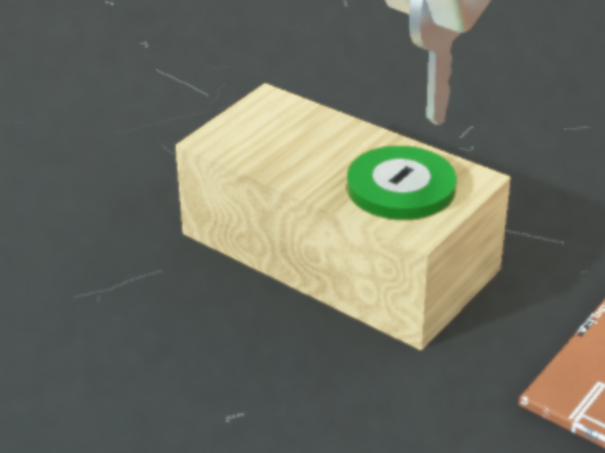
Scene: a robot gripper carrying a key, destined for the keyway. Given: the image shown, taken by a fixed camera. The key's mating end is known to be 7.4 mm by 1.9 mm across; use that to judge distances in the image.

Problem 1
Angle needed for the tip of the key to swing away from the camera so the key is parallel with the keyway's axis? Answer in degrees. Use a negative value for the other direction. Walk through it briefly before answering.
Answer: If it were straight, the key would be seen about 57° from end-on
It's seen about 57° from end-on
Its tail end leans 57 - 57 = 0°
Final answer: 0
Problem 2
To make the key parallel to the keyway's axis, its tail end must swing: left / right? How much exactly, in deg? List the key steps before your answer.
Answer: Tip at (438, 122)
20 mm back along its center line: (441, 49)
If it were straight, that would be at (443, 50)
The difference has a component of 1.6 px left
At about 4.4 px/mm, that's 1.6 / 4.4 = 0.4 mm
Its tail end leans asin(0.4 / 20) = 1° that way, so its tip points right
Final answer: right, 1 degree
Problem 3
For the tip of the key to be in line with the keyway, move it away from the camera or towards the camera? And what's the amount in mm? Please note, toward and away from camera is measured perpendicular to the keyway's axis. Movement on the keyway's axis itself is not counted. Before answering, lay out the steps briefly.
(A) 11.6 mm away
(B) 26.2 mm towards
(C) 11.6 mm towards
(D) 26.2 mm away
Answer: Tip at (438, 122), keyway at (401, 175)
Gap along the axis ≈ 8.0 mm
Pushed straight in, it lands at (436, 149)
Its miss has a component of 27.5 px away from the camera
Scale that way ≈ 2.37 px/mm
Offset = 27.5 / 2.37 = 11.6 mm
Final answer: C
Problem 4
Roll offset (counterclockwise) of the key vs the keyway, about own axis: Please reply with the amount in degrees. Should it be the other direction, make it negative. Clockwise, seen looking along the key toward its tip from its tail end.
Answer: -3
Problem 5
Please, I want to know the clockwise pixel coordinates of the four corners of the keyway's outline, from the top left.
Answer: (387, 181), (406, 165), (415, 169), (396, 185)
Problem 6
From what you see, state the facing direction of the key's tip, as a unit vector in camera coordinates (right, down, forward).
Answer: [0.08, 0.82, 0.57]
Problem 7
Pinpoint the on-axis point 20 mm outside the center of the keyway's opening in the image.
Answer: (404, 104)
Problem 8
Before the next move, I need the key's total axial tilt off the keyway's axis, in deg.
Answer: 1 degree
